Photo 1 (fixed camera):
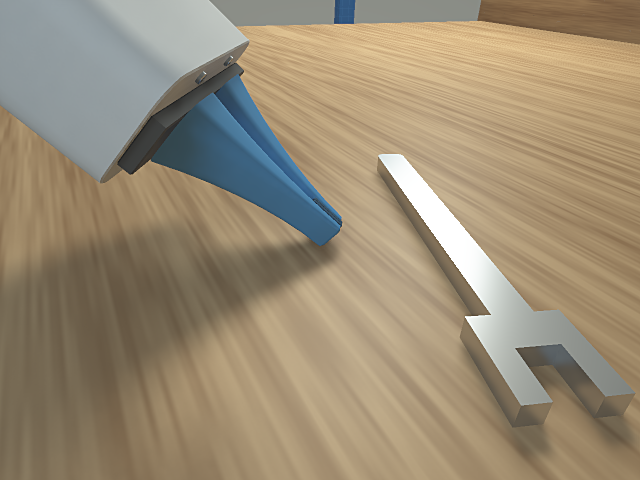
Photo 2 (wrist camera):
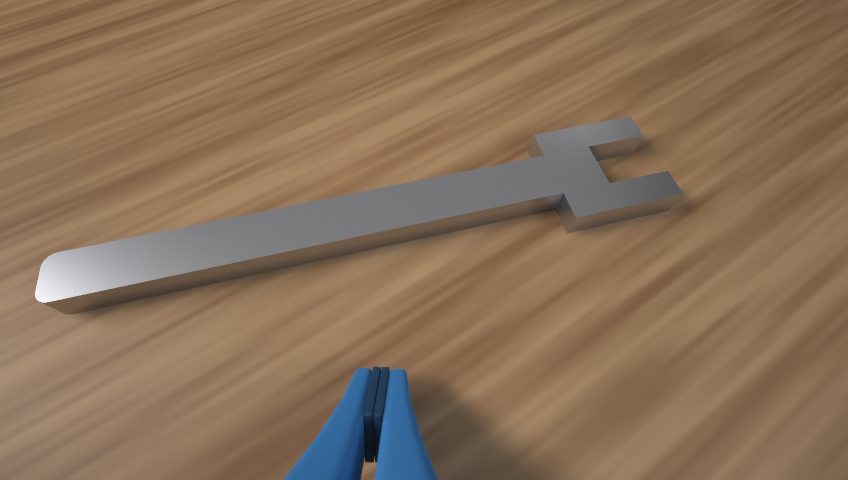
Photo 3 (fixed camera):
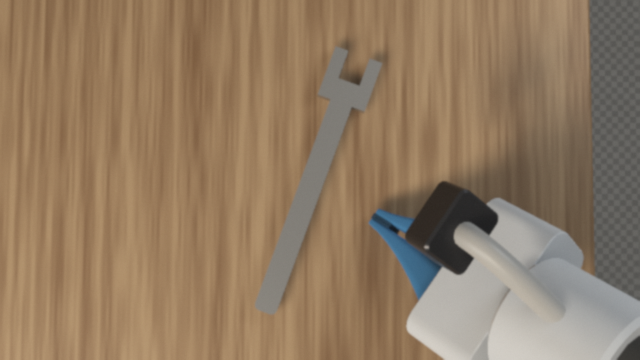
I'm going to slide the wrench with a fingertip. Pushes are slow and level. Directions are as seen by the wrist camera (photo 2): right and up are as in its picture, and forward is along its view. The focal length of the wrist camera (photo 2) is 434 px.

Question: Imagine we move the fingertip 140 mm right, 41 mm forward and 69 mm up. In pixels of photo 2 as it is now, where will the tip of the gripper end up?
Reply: (794, 150)

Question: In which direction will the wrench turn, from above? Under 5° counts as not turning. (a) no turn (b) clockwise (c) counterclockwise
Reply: a
